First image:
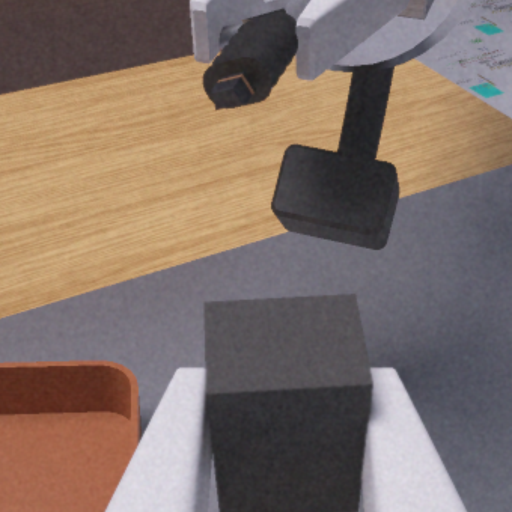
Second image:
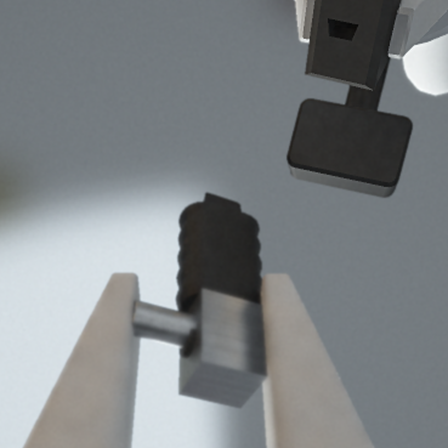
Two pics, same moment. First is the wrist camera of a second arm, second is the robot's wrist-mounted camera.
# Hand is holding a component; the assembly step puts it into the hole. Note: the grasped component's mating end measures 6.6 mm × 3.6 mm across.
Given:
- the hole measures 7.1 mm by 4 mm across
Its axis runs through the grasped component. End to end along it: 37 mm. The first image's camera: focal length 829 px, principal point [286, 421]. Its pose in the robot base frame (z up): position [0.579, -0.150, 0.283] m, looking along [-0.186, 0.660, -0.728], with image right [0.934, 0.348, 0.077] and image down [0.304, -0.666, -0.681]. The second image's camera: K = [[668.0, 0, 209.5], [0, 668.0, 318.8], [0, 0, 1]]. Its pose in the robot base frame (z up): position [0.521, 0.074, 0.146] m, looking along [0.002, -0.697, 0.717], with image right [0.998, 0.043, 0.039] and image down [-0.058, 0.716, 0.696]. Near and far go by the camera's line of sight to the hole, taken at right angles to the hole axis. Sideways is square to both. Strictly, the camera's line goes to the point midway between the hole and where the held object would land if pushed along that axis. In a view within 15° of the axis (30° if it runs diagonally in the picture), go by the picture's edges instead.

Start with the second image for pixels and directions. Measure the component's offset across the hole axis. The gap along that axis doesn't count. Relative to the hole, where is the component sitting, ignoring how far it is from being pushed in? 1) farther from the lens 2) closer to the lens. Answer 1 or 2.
1
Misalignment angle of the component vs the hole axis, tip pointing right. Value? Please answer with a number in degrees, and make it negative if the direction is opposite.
-21
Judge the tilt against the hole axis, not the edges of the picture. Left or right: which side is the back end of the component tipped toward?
Right
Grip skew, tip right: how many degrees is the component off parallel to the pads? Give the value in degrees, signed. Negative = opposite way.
0
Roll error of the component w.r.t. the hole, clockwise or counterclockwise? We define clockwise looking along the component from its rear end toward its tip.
Clockwise
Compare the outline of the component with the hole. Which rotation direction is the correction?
Counterclockwise
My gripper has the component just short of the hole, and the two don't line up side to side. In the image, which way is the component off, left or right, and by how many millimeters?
Left, 2.8 mm
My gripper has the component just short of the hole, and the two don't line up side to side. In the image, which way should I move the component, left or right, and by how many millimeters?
Right, 2.8 mm
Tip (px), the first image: [225, 99]
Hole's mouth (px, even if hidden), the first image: [270, 369]
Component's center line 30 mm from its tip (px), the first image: [279, 24]
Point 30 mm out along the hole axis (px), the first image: [257, 225]
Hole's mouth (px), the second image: [341, 30]
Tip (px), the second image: [218, 203]
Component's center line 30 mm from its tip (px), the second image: [221, 342]
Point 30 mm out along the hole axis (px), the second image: [301, 97]
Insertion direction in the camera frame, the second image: [0.38, -0.71, 0.59]
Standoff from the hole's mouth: 64.6 mm
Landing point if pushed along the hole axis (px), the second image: [325, 32]
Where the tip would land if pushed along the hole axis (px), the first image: [242, 363]
